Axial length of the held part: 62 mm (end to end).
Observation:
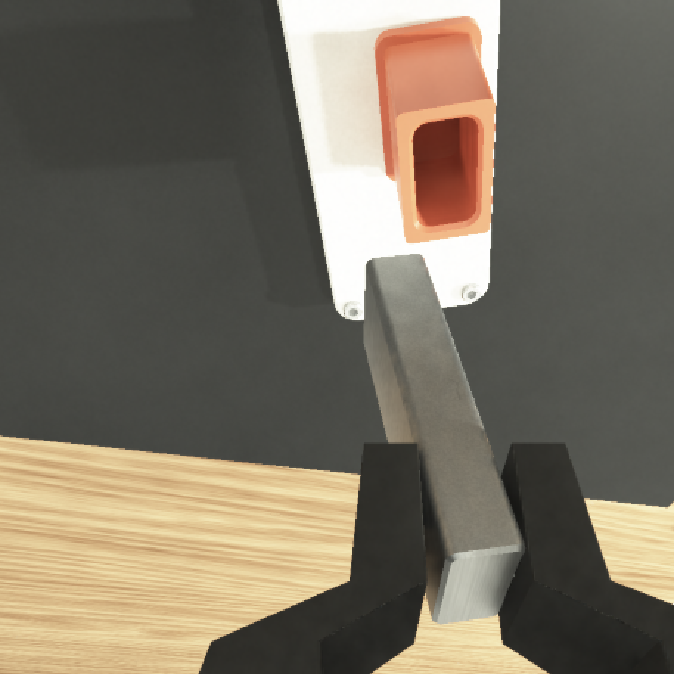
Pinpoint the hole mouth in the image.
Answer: (446, 177)
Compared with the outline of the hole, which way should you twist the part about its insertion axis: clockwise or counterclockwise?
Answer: Twist it counterclockwise.
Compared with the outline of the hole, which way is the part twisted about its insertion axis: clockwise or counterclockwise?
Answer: It's twisted clockwise.
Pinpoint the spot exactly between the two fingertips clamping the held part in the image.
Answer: (455, 485)
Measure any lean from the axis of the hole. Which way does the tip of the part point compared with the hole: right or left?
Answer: Left
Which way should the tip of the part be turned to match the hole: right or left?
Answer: Right
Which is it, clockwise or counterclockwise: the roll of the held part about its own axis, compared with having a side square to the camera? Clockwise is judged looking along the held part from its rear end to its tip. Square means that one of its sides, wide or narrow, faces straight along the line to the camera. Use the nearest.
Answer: clockwise
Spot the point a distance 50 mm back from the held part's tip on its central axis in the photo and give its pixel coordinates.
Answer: (456, 520)
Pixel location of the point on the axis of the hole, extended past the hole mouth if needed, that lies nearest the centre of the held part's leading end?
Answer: (472, 289)
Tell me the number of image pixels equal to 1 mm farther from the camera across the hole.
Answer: 4.4
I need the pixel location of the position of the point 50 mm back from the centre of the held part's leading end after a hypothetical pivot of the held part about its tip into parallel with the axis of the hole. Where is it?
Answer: (421, 522)
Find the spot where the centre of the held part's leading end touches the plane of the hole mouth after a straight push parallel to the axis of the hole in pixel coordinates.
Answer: (376, 188)
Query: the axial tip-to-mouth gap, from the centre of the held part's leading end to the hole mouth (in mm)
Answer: 37 mm
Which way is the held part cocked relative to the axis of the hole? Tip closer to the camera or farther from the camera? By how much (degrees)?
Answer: closer, 2 degrees
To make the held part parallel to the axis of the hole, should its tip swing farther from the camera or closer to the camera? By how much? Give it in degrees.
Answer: farther, 2 degrees
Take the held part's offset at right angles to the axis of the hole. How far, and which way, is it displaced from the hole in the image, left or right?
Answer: 15 mm left
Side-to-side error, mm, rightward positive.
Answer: -15 mm
